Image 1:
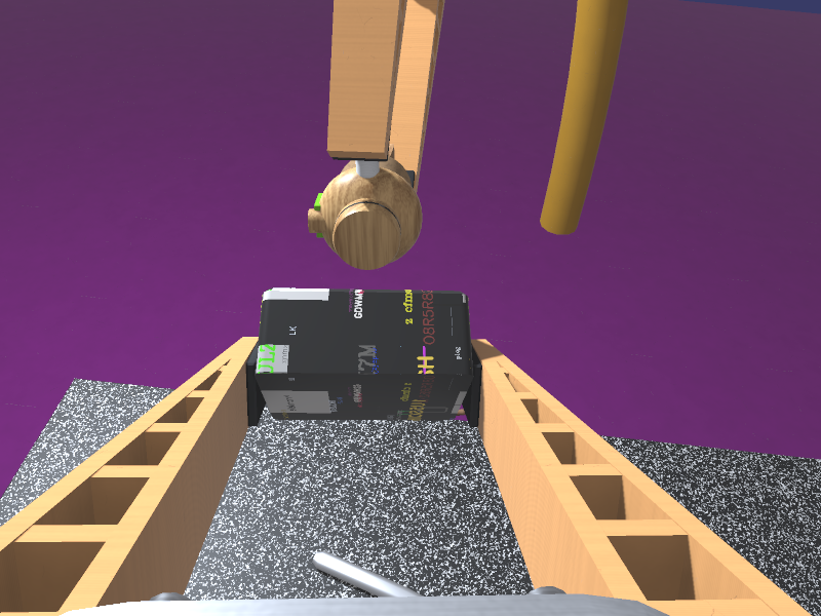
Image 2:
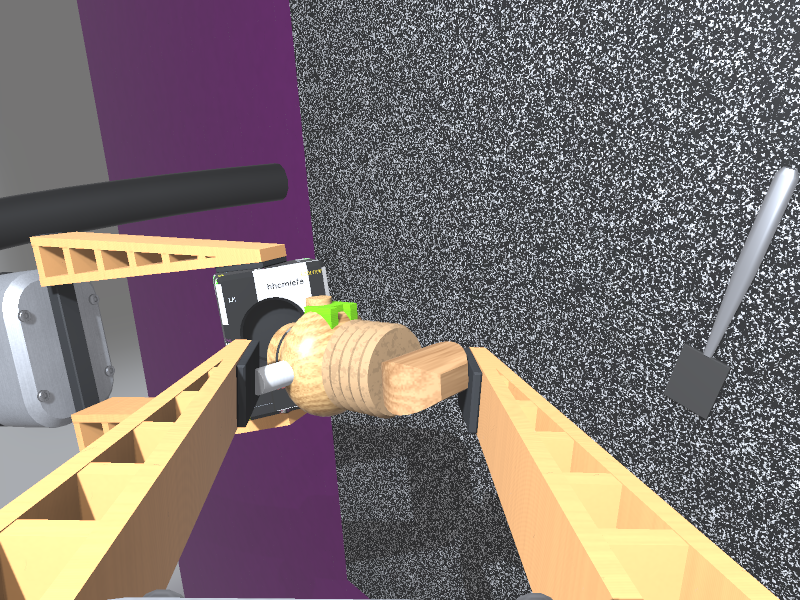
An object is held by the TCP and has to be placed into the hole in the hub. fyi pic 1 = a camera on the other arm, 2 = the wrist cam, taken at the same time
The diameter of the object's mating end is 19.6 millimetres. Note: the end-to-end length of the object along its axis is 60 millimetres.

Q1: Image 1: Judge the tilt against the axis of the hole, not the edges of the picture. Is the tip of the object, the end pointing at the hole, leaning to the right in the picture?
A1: No
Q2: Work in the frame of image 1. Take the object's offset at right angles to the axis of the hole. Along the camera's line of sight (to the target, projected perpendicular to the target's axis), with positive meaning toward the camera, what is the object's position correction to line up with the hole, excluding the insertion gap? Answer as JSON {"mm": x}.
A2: {"mm": 0.9}
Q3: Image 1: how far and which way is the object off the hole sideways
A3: 3.6 mm right
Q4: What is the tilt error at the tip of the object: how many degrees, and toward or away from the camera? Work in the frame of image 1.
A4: 32° toward the camera
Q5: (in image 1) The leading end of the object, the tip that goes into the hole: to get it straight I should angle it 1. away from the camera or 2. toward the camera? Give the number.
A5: 1
